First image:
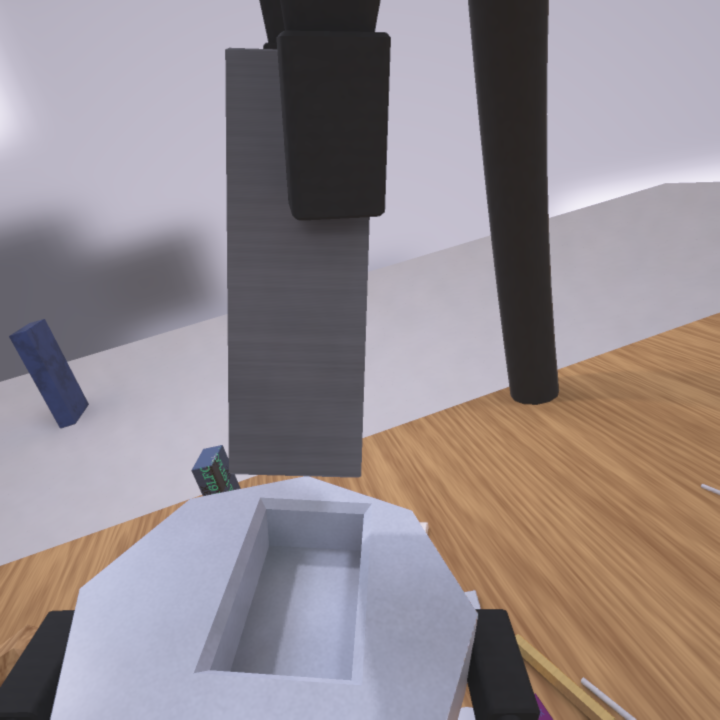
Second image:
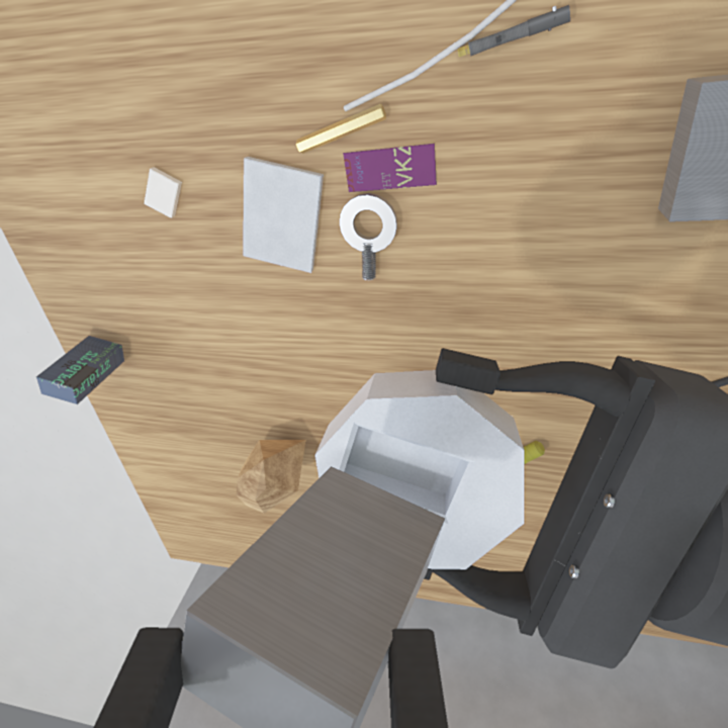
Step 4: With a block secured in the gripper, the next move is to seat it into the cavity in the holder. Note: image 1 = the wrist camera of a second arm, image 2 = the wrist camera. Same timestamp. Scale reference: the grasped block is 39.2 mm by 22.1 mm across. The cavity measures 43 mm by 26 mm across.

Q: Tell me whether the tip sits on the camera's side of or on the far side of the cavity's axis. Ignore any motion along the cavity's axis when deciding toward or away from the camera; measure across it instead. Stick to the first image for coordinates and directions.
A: far side

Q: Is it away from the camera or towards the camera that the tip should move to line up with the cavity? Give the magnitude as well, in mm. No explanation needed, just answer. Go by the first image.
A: towards, 6 mm

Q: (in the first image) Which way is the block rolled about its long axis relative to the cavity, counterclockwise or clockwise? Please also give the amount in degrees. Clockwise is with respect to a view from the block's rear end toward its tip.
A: counterclockwise, 3 degrees

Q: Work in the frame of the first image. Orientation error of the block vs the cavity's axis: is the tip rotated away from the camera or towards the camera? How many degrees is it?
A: towards, 15 degrees

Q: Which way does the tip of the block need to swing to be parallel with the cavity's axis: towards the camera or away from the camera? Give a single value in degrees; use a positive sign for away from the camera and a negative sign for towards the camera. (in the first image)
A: +15

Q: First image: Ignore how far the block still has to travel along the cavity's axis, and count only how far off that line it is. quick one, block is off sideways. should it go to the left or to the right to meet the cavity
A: to the left

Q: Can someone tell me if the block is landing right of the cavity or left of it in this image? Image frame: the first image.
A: It's landing right of it.

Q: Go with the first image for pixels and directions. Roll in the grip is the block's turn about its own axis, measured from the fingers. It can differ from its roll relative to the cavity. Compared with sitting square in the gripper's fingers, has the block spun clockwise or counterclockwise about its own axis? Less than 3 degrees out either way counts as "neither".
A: clockwise

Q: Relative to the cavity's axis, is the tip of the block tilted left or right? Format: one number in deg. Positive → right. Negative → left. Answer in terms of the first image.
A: -3
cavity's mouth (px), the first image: x=300, y=571
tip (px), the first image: x=307, y=440
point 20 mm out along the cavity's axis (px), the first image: x=297, y=499
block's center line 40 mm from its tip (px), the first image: x=310, y=243
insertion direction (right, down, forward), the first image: [-0.02, 0.92, 0.40]
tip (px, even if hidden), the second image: x=378, y=518
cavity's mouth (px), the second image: x=402, y=474
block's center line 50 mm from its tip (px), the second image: x=298, y=637
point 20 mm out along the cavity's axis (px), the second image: x=398, y=508
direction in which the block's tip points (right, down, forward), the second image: [0.39, -0.26, 0.88]
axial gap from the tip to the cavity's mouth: 30 mm
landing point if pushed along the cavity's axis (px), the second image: x=387, y=466
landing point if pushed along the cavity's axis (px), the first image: x=310, y=549
